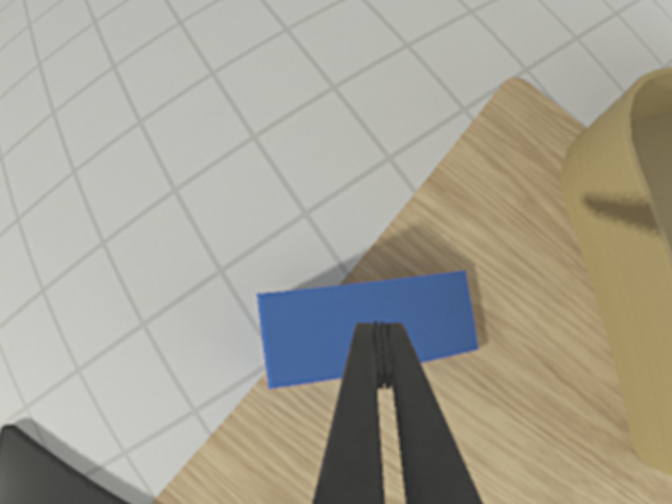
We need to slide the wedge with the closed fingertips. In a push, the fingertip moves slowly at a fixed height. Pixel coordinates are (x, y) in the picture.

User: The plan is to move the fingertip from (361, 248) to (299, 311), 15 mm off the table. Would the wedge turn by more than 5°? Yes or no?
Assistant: Yes
